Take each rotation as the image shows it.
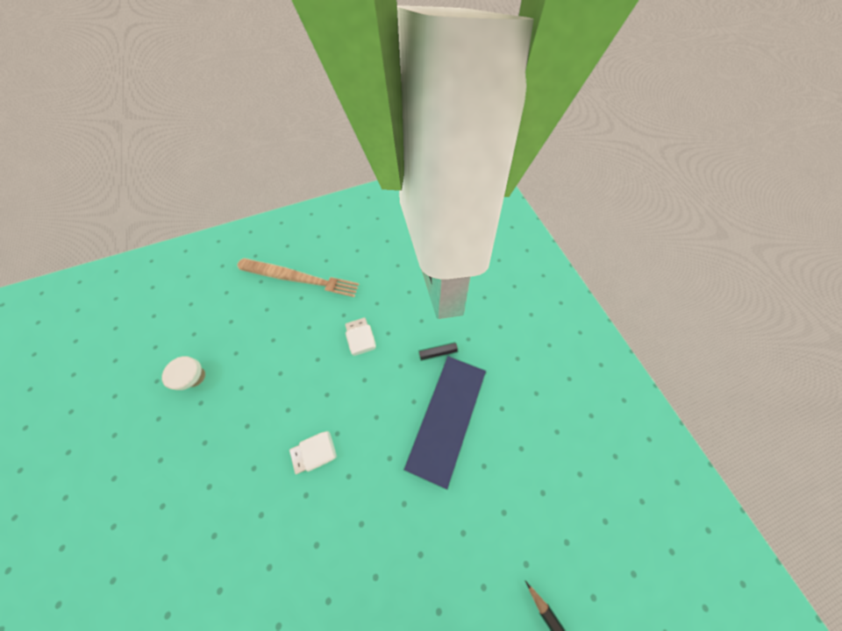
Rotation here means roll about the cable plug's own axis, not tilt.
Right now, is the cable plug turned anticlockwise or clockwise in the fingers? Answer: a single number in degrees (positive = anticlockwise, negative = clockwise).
16.0
